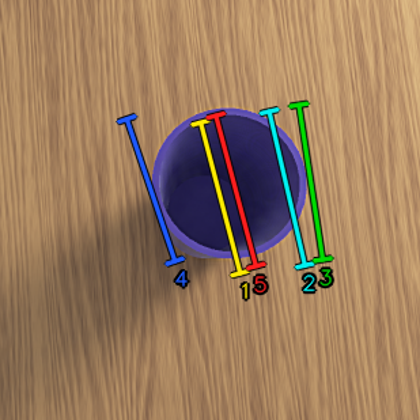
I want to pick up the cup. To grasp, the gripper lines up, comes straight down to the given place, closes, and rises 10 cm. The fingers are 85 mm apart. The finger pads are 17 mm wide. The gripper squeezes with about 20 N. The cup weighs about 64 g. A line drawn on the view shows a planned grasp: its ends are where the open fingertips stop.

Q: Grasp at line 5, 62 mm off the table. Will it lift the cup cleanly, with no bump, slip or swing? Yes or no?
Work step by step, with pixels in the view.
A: Open fingertips: [215, 115] and [255, 266]
Way in: clear.
The fingers overlap it by 27 mm from their tips.
Width at the pads: 77 mm
Once gripped, the pads press on it about 5° from head-on.
Weight: about 64 g
Center of mass: [215, 200], 9 mm horizontally from the middle of where it's gripped
The pads can hold that.
Answer: Yes
